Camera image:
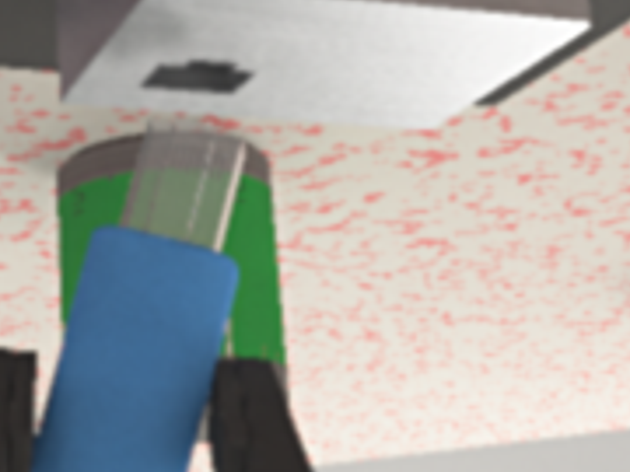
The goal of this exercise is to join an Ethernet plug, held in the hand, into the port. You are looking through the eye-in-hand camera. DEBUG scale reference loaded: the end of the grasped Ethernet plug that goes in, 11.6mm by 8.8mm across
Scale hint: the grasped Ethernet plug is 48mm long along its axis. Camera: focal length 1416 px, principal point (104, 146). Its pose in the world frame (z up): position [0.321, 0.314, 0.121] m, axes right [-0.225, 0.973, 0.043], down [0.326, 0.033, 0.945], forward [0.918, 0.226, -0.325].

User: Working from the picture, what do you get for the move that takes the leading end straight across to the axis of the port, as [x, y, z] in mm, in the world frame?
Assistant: [1.4, 0.9, 0.0]
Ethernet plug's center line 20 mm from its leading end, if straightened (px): (208, 294)
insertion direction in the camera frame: [-0.04, -0.94, 0.33]

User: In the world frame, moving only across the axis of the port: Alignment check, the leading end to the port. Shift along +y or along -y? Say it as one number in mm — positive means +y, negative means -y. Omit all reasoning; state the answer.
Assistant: 0.9

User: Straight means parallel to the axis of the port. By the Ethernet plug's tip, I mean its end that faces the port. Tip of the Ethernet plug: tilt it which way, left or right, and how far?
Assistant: 18° to the left
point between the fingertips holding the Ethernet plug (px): (123, 391)
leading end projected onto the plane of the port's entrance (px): (193, 75)

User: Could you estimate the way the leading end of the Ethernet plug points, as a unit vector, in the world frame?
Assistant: [-0.11, 0.29, -0.95]
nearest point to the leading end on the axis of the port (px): (201, 138)
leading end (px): (197, 134)
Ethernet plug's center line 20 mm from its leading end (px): (156, 290)
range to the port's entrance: 17.8 cm

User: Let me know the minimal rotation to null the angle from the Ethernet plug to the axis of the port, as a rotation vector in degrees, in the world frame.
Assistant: [-17, -6, 0]
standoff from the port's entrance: 7.9 mm

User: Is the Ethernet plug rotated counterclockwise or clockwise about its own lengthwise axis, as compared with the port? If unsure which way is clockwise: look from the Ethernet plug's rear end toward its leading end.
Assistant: counterclockwise

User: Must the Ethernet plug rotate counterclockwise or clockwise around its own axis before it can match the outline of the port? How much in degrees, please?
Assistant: 23° clockwise
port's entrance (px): (197, 79)
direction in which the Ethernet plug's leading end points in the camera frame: [0.26, -0.92, 0.28]
